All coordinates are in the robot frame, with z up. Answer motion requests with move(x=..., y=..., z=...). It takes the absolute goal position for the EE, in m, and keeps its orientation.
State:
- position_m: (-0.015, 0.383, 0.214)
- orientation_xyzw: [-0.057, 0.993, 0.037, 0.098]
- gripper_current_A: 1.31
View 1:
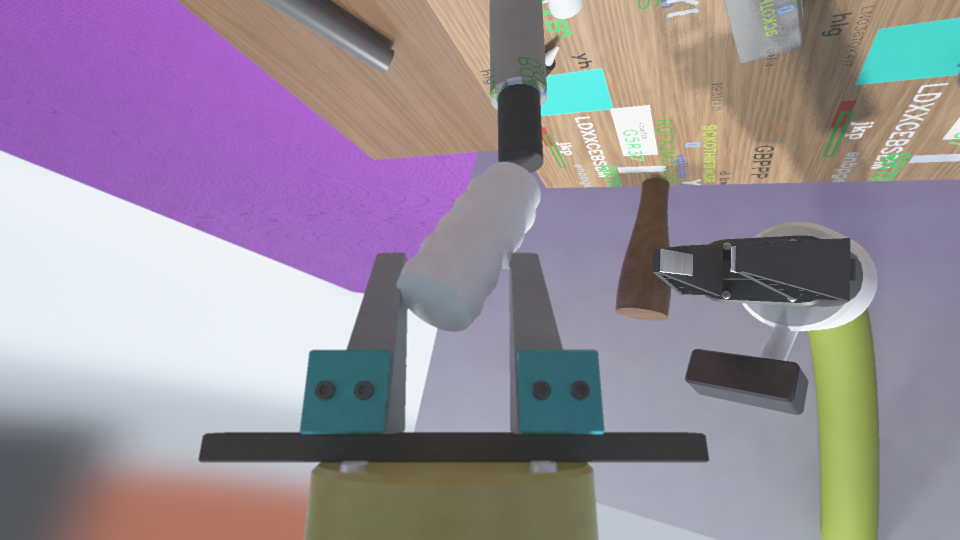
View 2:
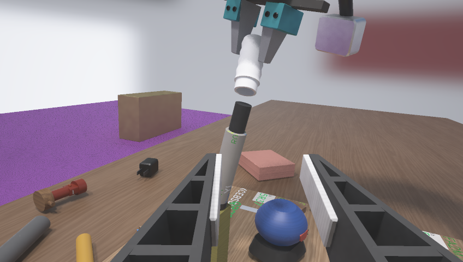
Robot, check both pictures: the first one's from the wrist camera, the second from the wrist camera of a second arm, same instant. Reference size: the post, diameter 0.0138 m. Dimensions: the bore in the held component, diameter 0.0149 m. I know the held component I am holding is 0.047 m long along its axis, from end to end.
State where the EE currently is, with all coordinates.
(-0.015, 0.383, 0.214)
